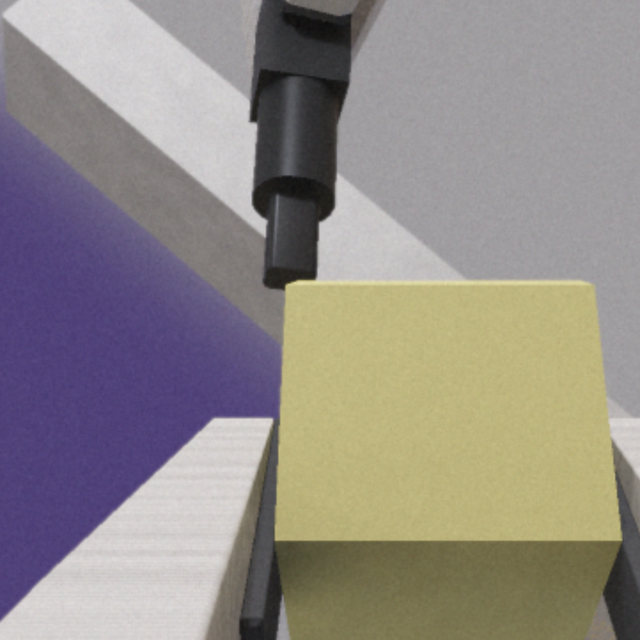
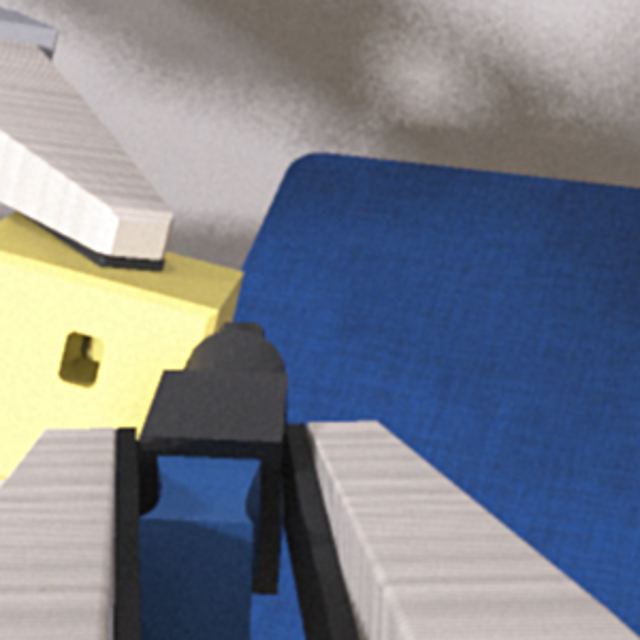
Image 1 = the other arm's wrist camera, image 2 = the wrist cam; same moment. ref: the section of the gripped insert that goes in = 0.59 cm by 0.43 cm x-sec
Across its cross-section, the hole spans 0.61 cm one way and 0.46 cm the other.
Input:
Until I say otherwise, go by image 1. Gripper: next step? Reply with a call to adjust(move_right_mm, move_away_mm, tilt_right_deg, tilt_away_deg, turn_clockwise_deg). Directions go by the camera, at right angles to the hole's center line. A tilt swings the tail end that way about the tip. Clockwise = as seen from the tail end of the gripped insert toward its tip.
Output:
adjust(10.9, -18.9, 0, -5, 12)

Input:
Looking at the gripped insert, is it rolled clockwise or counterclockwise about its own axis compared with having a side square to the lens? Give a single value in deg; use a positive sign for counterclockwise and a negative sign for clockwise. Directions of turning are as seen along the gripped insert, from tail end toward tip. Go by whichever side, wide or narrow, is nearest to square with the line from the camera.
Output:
+8

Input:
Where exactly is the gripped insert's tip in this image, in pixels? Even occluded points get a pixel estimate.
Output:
(289, 280)

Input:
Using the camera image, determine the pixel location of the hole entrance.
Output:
(395, 366)

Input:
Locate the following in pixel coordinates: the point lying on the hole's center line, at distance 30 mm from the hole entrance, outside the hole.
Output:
(392, 113)

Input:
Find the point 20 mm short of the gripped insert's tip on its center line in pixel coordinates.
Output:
(296, 147)

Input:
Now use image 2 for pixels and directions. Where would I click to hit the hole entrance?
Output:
(81, 360)

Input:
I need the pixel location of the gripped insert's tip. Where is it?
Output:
(241, 350)

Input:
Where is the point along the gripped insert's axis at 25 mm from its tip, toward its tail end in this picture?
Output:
(225, 429)

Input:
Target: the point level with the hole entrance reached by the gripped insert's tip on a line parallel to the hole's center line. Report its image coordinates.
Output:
(266, 305)

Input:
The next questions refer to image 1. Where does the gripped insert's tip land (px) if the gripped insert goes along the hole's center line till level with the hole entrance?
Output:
(282, 451)
